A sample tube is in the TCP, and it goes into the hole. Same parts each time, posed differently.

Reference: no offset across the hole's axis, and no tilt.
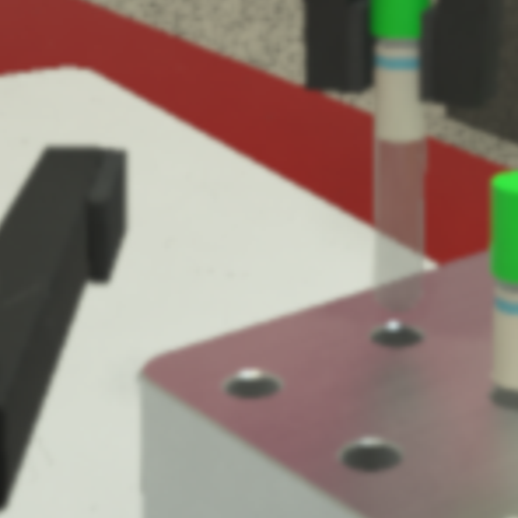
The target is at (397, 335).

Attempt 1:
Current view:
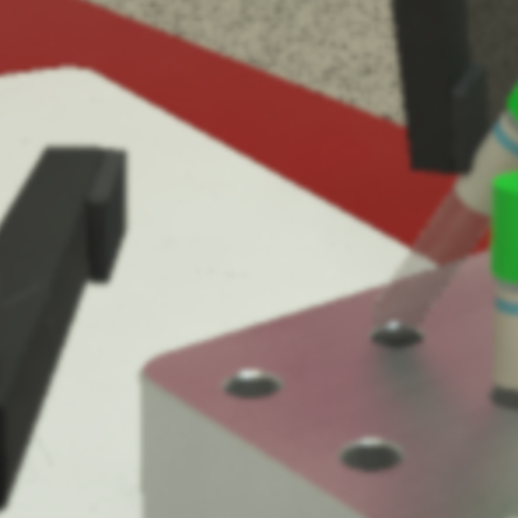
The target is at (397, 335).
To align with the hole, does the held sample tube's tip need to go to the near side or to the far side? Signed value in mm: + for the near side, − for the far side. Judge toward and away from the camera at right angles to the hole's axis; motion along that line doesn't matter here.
-0.2
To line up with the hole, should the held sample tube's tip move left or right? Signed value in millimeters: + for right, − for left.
2.1

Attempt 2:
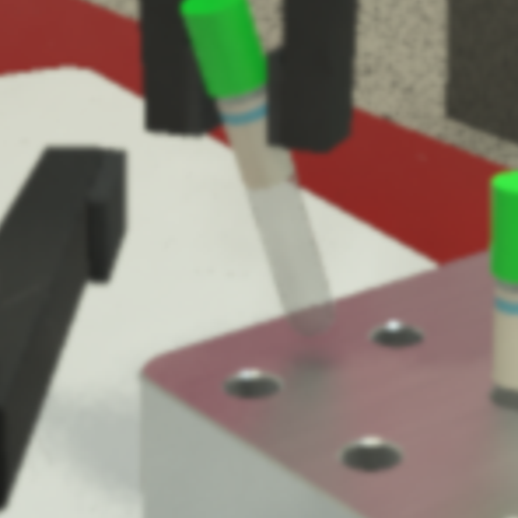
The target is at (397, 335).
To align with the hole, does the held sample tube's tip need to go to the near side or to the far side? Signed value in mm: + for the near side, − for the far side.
-2.6
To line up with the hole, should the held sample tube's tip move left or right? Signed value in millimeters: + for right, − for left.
13.3

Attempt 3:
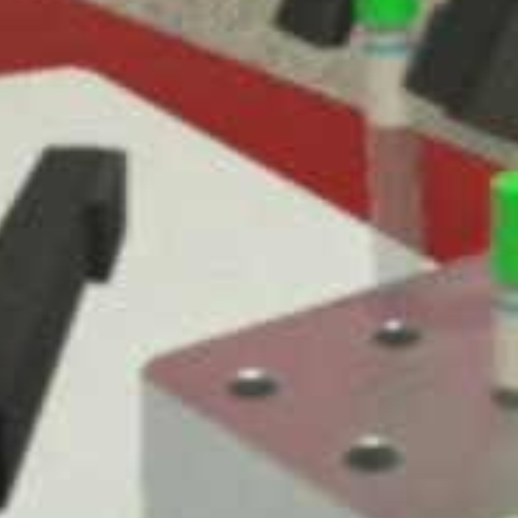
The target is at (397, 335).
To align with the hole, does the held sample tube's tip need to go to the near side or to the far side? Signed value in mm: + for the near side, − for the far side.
1.3
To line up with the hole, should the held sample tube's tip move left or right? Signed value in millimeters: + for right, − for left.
-0.4
